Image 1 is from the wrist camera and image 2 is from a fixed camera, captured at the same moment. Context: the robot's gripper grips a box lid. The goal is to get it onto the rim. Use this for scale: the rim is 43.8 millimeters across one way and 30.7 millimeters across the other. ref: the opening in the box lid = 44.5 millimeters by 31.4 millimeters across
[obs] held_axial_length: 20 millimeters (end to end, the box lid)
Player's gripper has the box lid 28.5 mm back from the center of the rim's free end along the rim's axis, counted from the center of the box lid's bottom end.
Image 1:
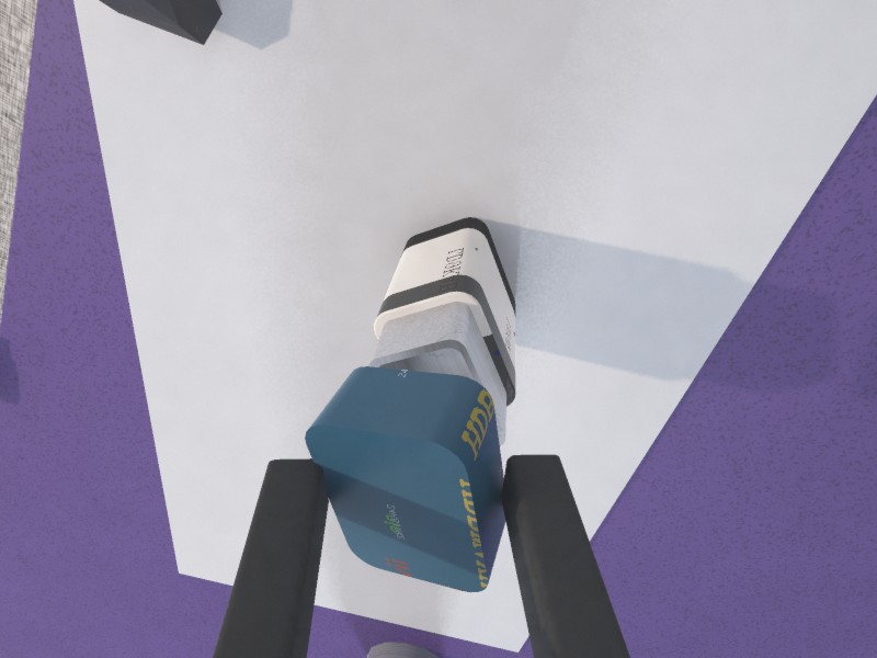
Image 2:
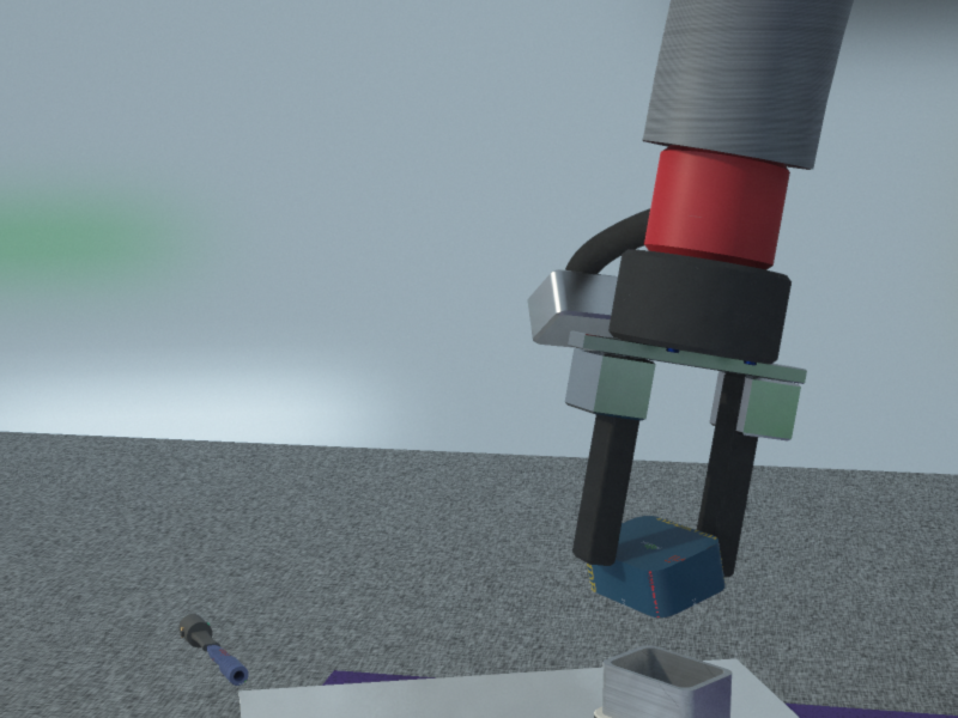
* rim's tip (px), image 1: (438, 404)
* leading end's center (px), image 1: (430, 448)
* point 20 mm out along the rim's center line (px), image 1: (430, 454)
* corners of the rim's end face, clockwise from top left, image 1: (362, 361), (460, 335), (509, 445), (421, 461)
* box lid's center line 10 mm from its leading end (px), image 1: (415, 480)
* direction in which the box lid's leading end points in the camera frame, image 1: [0.35, -0.55, 0.76]
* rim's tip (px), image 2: (667, 667)
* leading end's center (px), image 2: (657, 587)
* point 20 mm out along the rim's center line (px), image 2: (668, 617)
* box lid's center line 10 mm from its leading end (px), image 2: (653, 564)
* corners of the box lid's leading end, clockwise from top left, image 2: (584, 588), (653, 556), (733, 586), (661, 621)
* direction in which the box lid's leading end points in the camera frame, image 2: [0.19, 0.95, 0.25]
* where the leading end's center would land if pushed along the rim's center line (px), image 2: (655, 656)
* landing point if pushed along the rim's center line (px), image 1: (443, 375)
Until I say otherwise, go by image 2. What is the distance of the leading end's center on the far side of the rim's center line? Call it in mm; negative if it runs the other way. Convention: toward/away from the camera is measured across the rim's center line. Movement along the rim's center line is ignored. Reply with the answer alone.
+10.7
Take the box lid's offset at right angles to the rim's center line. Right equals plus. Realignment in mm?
4.7 mm
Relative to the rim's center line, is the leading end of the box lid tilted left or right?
right
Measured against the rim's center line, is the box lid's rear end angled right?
no
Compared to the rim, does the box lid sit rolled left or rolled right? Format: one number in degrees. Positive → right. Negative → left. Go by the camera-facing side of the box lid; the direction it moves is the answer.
-13
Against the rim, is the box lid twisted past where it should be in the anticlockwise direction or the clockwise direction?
clockwise
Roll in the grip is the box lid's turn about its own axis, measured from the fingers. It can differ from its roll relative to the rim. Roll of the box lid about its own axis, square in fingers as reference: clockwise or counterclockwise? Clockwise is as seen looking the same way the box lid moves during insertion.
counterclockwise
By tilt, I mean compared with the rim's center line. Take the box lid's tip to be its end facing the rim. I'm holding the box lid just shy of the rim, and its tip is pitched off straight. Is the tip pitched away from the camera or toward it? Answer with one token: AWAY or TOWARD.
AWAY
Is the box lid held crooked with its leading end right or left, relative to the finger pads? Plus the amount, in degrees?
right, 23°
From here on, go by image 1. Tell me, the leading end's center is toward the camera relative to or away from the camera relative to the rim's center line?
toward
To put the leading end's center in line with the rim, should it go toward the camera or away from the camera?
away
